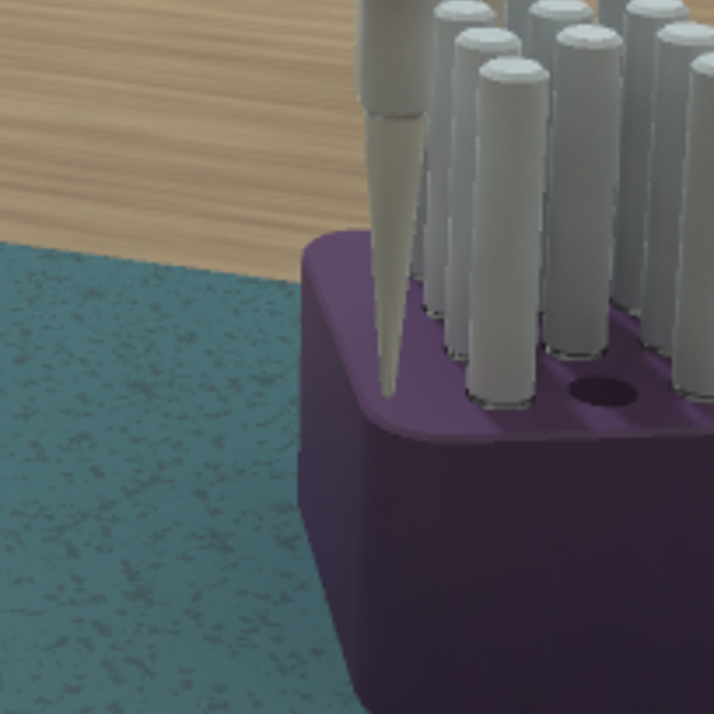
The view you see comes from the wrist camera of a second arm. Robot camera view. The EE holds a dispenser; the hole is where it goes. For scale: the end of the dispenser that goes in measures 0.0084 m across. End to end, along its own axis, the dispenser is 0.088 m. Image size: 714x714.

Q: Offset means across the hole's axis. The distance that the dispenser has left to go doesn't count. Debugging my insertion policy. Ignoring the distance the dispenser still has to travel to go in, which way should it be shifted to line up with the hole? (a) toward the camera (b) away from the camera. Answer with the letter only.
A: b

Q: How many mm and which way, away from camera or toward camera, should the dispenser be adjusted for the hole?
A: 24.4 mm away from the camera.

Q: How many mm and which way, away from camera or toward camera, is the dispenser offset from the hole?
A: 24.4 mm toward the camera.

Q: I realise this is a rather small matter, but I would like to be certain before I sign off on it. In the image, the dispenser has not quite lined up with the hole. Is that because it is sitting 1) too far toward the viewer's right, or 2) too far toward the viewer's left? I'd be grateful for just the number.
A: 2

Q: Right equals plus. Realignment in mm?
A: 28.9 mm

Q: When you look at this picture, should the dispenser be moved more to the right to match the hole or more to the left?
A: right
